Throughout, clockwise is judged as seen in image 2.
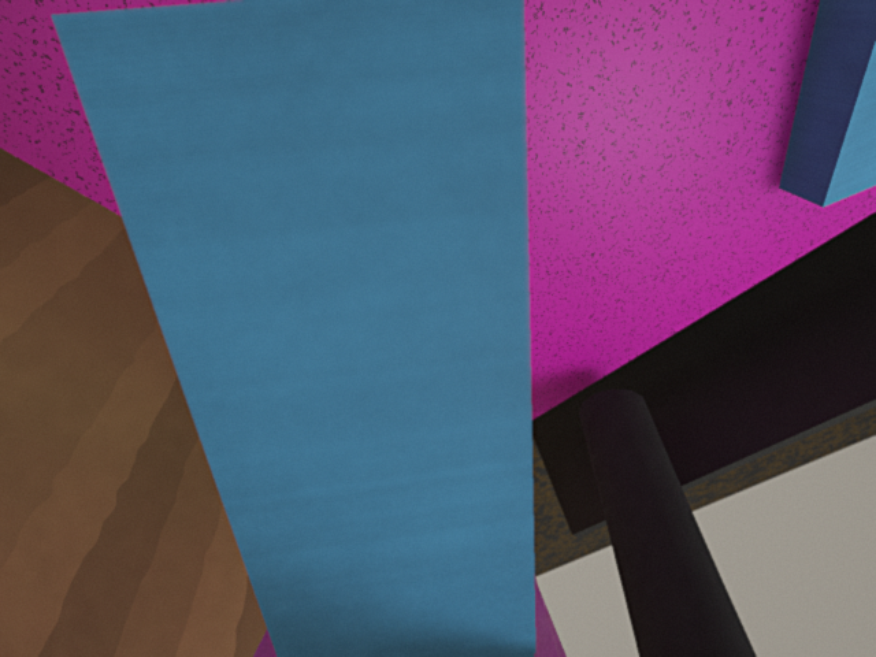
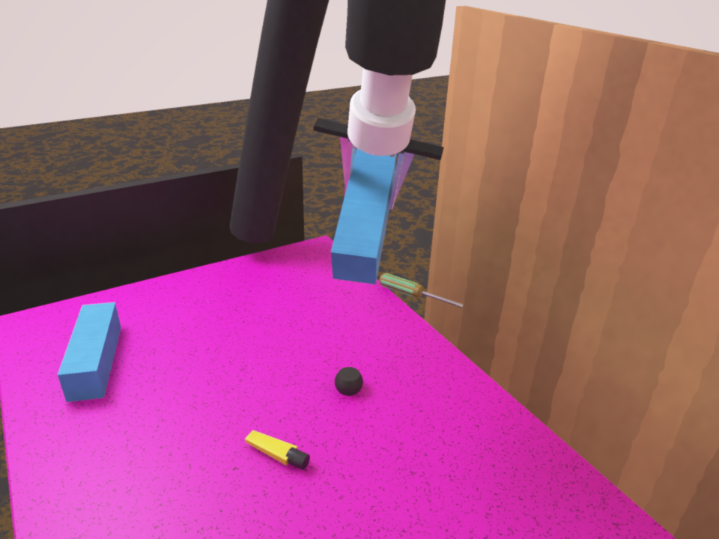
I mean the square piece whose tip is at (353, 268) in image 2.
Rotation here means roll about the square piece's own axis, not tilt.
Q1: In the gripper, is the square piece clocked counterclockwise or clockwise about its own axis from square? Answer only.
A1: Counterclockwise
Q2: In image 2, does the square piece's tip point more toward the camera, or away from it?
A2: Toward
